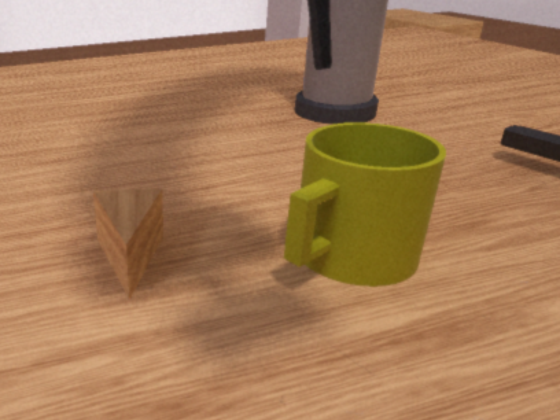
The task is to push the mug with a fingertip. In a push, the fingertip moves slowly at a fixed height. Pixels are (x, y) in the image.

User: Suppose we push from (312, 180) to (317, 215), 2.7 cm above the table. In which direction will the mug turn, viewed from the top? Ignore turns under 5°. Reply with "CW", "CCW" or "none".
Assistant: CCW
